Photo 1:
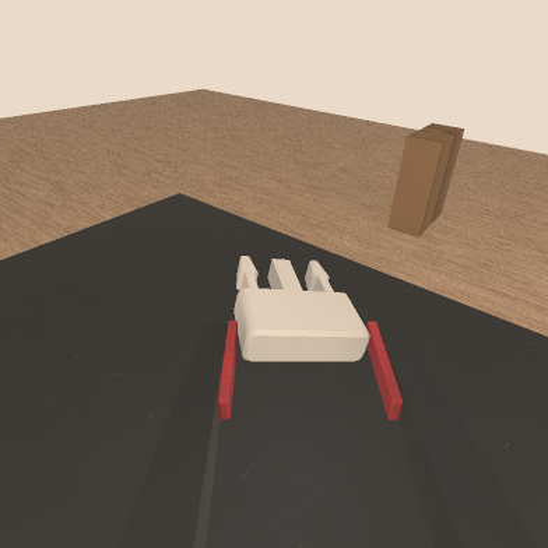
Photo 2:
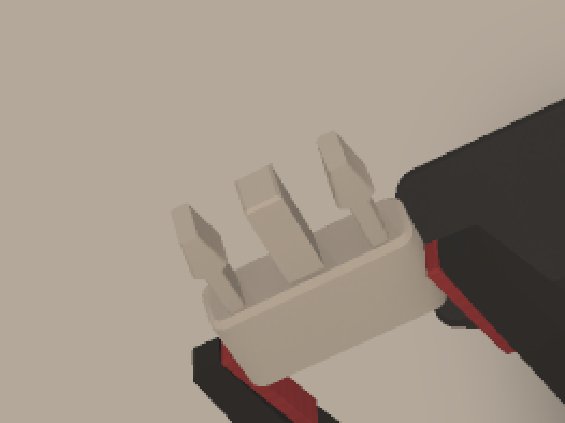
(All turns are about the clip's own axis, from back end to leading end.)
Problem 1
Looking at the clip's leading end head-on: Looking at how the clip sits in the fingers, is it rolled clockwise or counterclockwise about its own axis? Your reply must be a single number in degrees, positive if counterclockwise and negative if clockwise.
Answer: 12
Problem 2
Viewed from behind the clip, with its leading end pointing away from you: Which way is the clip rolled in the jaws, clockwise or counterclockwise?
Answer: Clockwise
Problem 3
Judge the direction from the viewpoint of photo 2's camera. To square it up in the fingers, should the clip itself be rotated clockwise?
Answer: Yes
